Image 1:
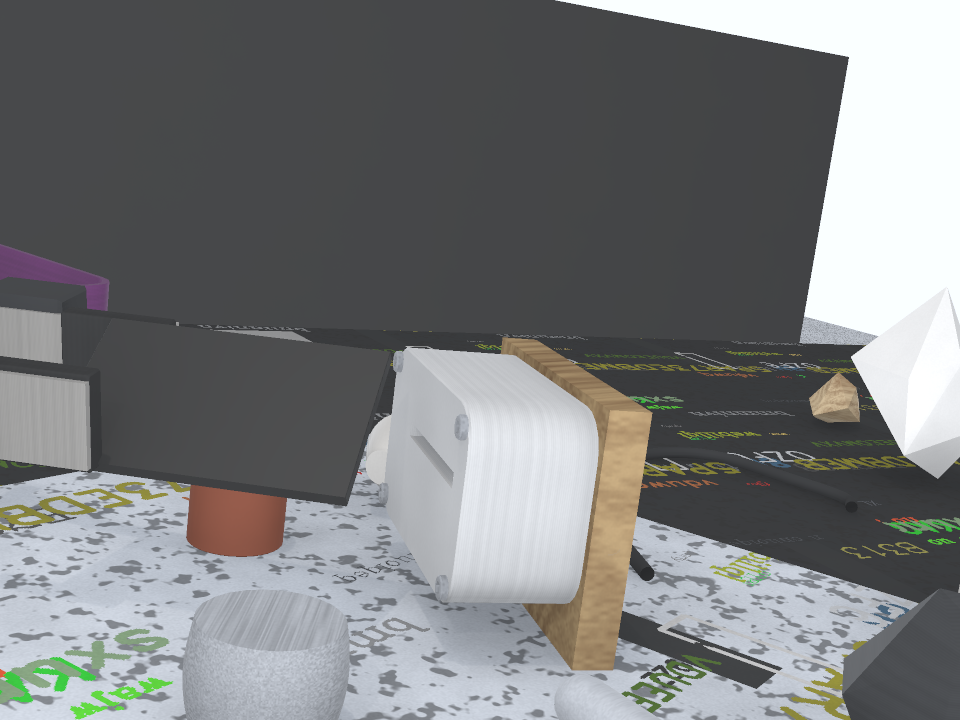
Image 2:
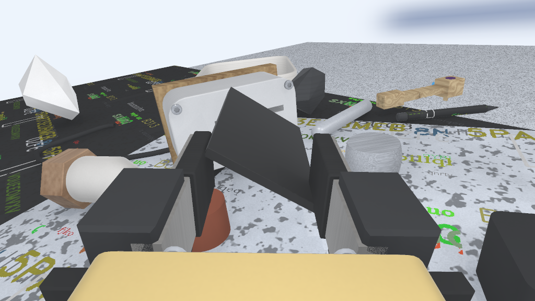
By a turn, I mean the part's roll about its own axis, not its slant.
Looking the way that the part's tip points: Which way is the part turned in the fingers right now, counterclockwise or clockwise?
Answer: Clockwise
